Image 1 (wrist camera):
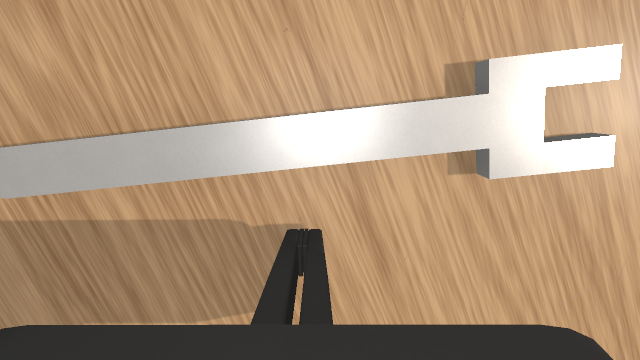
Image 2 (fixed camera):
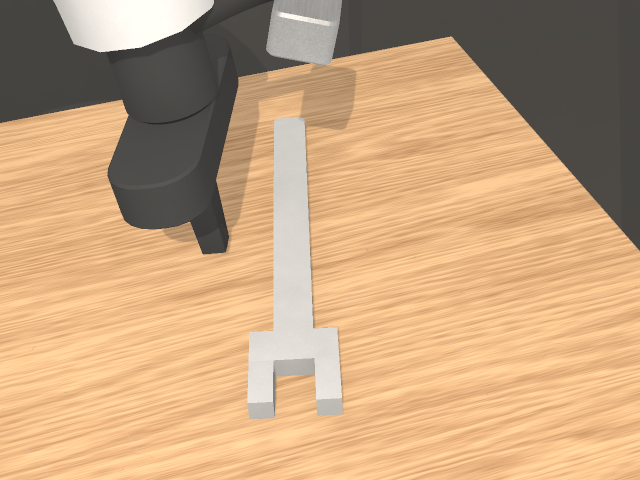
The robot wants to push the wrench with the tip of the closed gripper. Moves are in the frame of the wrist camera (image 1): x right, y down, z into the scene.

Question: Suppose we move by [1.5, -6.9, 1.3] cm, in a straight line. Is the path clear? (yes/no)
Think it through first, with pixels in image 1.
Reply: Path of the gripper's tip: [304, 242] to [338, 94]
Height above the table: 0.7 cm to -2.1 cm
After 1.6 cm, a finger hits the table at [309, 220].
Answer: no

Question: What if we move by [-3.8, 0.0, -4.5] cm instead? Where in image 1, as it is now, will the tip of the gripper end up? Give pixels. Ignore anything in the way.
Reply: [174, 269]

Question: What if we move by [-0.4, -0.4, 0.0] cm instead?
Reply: [295, 234]
